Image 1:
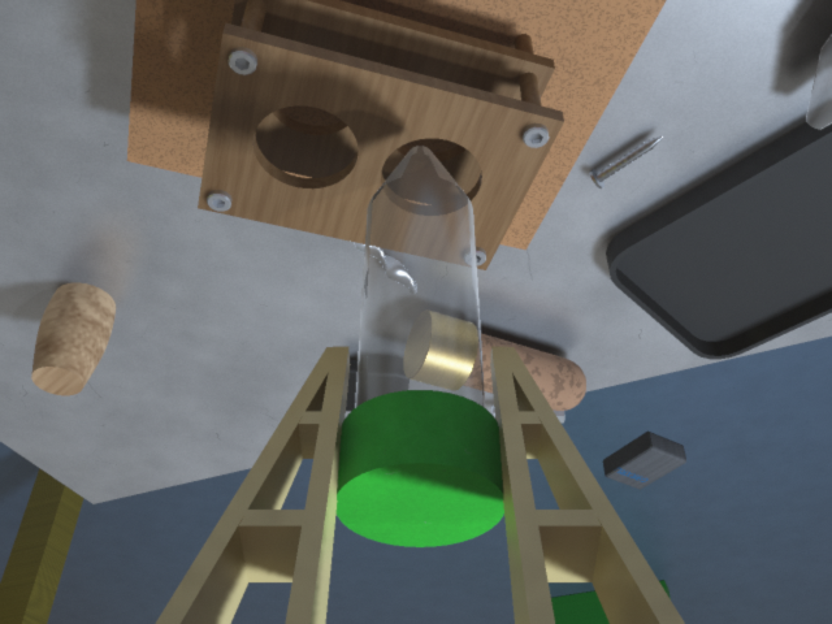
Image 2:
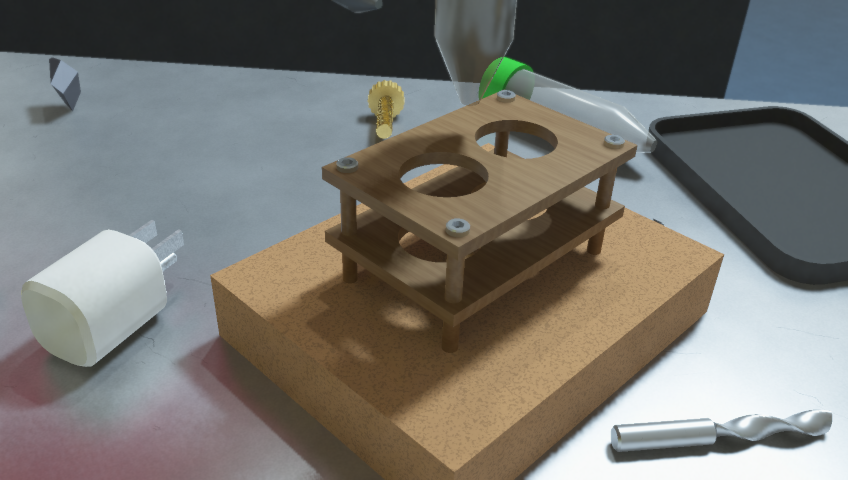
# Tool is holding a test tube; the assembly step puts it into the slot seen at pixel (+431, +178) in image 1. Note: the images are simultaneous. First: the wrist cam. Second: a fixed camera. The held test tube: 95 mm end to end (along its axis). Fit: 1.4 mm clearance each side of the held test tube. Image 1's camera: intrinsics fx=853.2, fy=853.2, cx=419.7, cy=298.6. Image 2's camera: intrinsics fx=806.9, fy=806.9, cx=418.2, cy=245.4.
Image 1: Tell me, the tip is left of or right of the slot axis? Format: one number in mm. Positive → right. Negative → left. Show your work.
Tip at [420, 155], slot at [431, 178]
Gap along the axis ≈ 10.2 mm
Pushed straight in, it lands at [420, 130]
Its miss has a component of 11.0 px left
Scale that way ≈ 3.85 px/mm
Offset = 11.0 / 3.85 = 2.9 mm
Answer: -2.9
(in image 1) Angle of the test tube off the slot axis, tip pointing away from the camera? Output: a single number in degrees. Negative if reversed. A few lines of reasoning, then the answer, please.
Tip at [420, 155]
50 mm back along its center line: [420, 309]
If it were straight, that would be at [418, 311]
The difference has a component of 2.0 px towards the camera
At about 3.17 px/mm, that's 2.0 / 3.17 = 0.6 mm
Its back end leans asin(0.6 / 50) = 1° that way, so its tip points away from the camera
Answer: 1
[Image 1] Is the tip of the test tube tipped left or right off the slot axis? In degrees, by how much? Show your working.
Tip at [420, 155]
50 mm back along its center line: [420, 309]
If it were straight, that would be at [418, 311]
The difference has a component of 1.4 px right
At about 4.86 px/mm, that's 1.4 / 4.86 = 0.3 mm
Its back end leans asin(0.3 / 50) = 0° that way
Answer: 0 degrees
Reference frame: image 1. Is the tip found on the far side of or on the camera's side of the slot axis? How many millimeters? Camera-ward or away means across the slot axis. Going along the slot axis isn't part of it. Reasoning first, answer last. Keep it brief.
Image 1: tip at [420, 155], slot at [431, 178]
Image 2: tip at [469, 101], slot at [516, 138]
Let g be the gap along the axis, d the offset away from image 1's camera, and s the offset to the right in image 1
s ≈ -2.9 mm
In image 1 it looks -5.6 mm out along the axis: 0.65 g + 0.76 d + 0.01 s = -5.6
In image 2 it looks 10.3 mm out along the axis: 0.89 g - 0.15 d + 0.43 s = 10.3
Solving: g = 10.3 mm, d = -16.1 mm
Answer: Camera's side, 16.1 mm
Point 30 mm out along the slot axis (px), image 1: [431, 259]
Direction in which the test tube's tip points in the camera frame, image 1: [0.00, -0.74, 0.67]
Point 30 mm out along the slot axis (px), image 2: [525, 50]
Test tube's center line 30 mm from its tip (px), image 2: [475, 9]
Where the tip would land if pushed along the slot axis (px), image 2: [467, 130]
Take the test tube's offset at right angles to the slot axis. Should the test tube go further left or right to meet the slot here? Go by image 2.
right
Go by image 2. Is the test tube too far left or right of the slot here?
left
